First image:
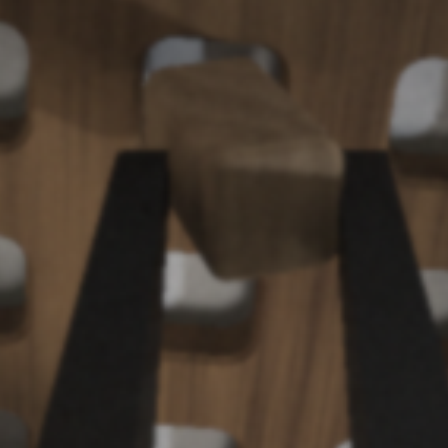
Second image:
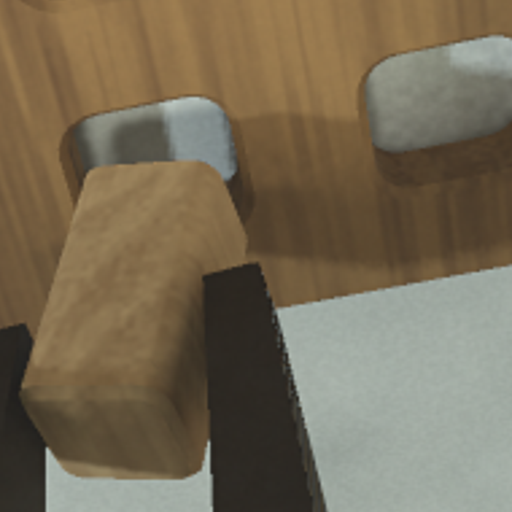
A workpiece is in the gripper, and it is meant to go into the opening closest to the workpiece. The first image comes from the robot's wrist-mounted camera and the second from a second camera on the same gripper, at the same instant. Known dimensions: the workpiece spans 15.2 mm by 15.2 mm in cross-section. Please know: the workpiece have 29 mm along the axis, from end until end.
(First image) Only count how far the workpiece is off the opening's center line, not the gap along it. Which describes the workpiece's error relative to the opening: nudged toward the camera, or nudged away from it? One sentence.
It's nudged toward the camera.

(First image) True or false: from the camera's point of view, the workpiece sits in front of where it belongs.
True

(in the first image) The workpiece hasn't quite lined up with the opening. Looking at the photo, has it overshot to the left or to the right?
It has overshot to the left.

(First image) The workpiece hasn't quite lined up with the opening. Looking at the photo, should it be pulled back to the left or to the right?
It should be pulled back to the right.

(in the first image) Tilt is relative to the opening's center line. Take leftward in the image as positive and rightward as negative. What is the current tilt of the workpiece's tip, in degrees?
16.6°

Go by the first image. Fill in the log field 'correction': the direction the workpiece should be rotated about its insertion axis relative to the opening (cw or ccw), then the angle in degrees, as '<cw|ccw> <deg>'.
cw 5.4

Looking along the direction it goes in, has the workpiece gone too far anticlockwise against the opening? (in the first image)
Yes

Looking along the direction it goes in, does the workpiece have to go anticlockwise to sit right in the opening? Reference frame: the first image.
No

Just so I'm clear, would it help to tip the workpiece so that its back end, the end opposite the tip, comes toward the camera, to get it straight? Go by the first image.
No

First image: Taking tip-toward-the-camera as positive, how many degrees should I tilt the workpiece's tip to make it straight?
9.5 degrees
